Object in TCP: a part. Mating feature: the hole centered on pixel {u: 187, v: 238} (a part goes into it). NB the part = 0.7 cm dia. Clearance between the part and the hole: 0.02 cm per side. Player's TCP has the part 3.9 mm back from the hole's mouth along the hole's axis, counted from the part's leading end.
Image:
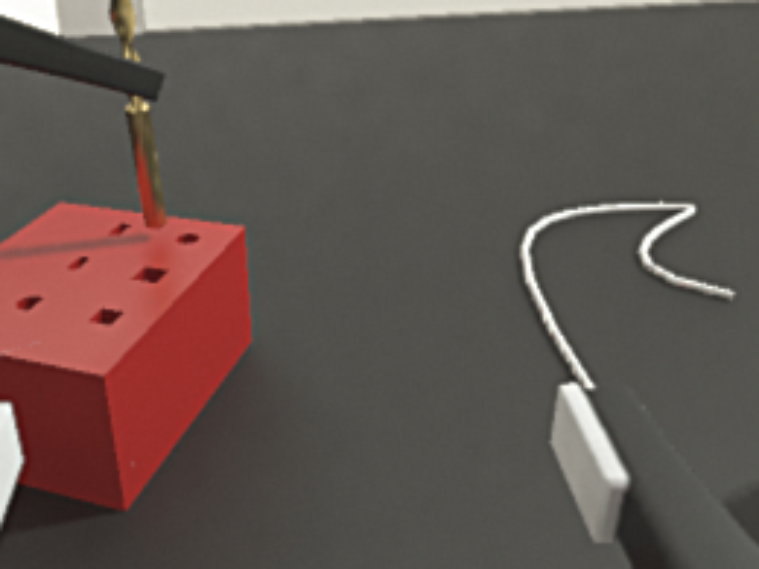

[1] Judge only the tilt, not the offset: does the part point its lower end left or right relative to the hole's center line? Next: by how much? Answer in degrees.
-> right, 2 deg
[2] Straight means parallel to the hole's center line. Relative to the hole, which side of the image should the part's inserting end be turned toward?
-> Left
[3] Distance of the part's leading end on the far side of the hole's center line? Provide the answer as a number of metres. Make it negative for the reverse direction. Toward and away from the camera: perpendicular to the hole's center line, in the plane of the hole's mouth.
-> +0.004
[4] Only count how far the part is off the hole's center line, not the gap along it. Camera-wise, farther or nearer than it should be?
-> Farther
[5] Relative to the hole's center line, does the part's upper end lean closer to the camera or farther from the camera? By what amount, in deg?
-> closer, 2 deg
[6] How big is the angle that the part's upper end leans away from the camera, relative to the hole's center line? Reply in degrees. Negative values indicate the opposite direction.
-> -2
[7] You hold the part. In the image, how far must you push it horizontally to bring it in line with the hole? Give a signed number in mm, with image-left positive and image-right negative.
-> -9 mm
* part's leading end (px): (156, 225)
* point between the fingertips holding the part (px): (141, 79)
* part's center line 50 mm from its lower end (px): (130, 65)
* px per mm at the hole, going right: 3.3
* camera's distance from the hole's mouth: 27.2 cm
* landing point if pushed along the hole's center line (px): (157, 236)
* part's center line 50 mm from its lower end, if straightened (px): (138, 63)
